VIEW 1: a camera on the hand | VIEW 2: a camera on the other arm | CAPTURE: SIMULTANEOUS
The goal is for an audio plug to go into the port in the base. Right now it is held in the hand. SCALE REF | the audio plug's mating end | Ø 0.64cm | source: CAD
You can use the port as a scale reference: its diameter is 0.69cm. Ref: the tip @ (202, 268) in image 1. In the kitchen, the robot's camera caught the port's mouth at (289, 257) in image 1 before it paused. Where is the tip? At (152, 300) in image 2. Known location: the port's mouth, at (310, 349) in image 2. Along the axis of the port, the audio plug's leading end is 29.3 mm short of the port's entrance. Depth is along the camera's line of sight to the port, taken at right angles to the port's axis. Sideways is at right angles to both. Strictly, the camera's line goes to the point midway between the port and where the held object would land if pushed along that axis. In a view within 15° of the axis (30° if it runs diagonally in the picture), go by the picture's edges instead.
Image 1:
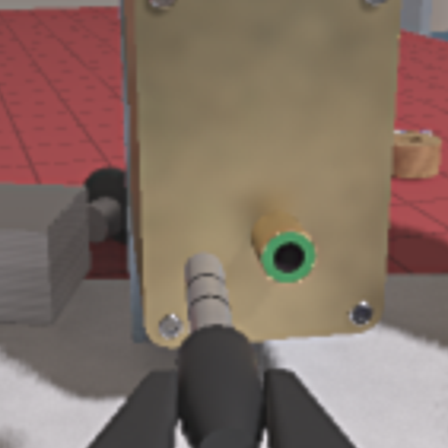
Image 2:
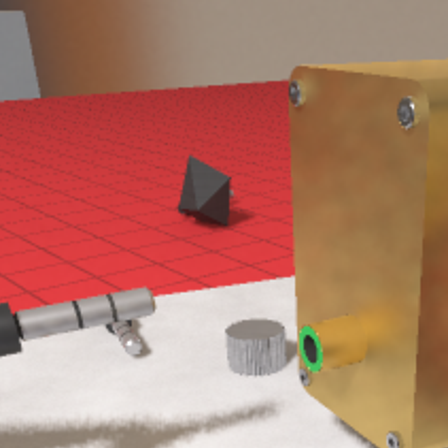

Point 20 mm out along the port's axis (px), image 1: (312, 298)
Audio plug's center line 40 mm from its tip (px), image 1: (221, 401)
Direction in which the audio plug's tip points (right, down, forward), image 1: [-0.09, -0.35, 0.93]
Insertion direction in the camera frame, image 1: [-0.16, -0.31, 0.94]
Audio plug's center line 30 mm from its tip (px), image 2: (15, 327)
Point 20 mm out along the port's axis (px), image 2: (232, 368)
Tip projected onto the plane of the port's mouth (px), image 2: (266, 278)
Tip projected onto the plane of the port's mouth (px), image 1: (184, 211)

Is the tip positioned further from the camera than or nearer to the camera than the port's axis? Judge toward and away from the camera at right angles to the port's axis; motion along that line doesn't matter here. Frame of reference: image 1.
Nearer

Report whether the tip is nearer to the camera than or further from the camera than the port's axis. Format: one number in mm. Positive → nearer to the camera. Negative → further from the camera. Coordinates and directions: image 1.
19

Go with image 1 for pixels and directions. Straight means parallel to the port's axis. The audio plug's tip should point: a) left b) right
a

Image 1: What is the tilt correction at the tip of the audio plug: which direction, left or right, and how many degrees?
Left, 4°

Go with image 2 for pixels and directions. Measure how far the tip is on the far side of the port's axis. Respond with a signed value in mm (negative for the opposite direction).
15

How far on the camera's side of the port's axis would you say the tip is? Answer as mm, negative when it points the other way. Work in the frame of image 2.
-15
